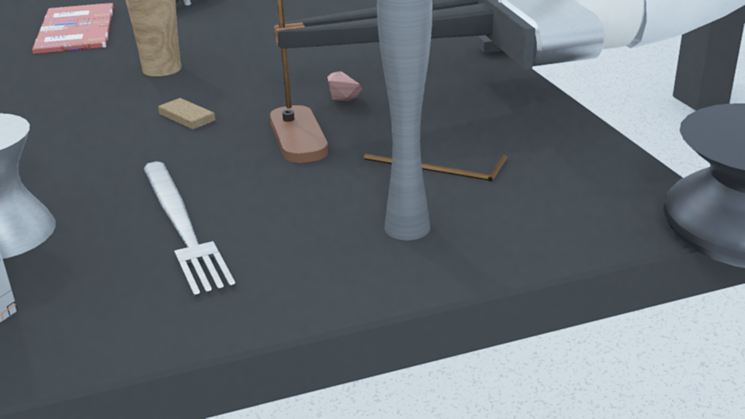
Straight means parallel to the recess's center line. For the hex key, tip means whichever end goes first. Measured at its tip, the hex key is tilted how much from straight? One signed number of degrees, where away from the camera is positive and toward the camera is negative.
-4°
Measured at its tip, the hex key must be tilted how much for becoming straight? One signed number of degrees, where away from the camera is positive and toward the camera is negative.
+4°
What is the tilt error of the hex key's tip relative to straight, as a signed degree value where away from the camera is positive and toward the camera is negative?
-4°
